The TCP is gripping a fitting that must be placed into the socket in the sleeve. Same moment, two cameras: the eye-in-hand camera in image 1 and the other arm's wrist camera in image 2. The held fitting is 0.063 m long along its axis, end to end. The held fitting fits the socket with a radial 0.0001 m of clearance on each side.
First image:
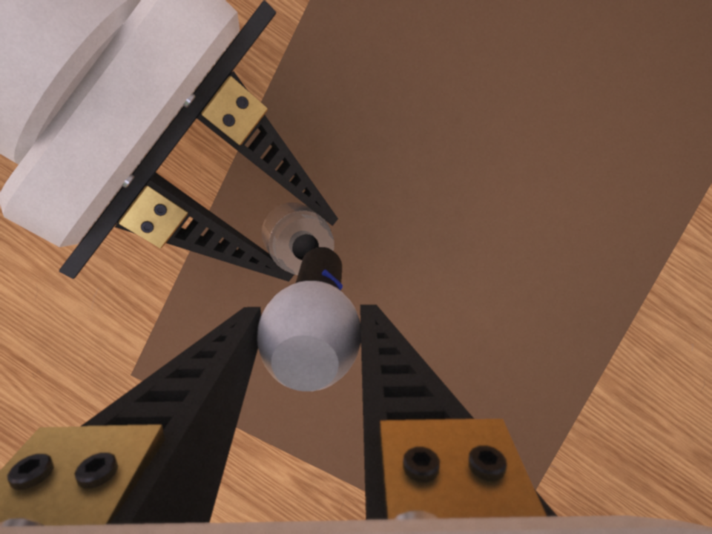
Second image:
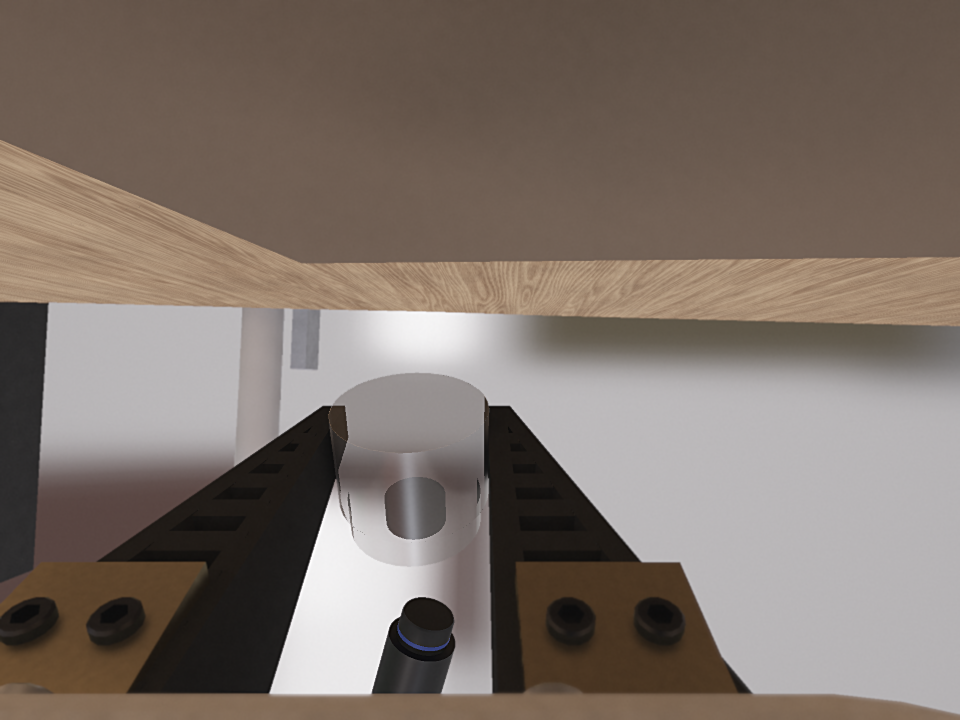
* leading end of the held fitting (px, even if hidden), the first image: [322, 260]
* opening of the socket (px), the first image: [305, 247]
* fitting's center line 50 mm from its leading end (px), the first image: [310, 333]
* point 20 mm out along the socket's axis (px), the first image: [319, 263]
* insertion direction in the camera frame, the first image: [-0.36, -0.33, 0.87]
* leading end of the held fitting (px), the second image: [429, 613]
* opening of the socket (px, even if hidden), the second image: [416, 518]
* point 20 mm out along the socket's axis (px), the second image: [420, 594]
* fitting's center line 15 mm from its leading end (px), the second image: [411, 674]
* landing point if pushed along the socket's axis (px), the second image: [424, 523]
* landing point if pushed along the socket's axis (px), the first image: [305, 242]
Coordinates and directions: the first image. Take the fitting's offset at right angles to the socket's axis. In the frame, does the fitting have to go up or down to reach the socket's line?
It has to go down in the frame.
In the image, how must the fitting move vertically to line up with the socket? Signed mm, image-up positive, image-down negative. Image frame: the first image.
-2.2 mm
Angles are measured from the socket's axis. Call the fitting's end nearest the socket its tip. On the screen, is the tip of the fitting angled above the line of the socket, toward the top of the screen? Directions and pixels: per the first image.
Yes
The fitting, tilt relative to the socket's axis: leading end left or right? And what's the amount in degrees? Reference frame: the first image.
right, 21.0 deg
